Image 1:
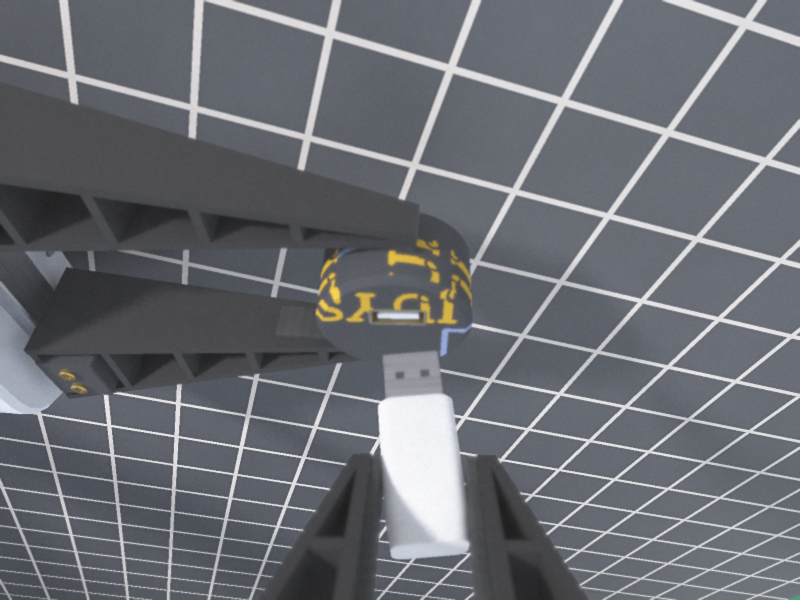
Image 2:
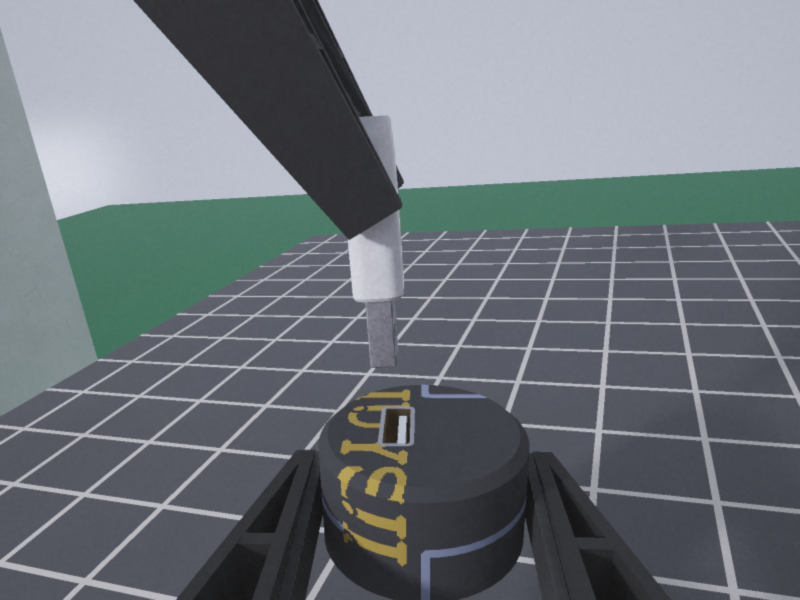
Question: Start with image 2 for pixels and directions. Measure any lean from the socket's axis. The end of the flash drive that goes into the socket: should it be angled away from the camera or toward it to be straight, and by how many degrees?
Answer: Away from the camera, 6°

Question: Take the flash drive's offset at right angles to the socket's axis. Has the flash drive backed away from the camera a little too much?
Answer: Yes

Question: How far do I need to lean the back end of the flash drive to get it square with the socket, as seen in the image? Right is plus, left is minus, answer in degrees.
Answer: 3°

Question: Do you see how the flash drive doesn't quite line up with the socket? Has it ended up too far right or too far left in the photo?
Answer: It's ended up too far left.
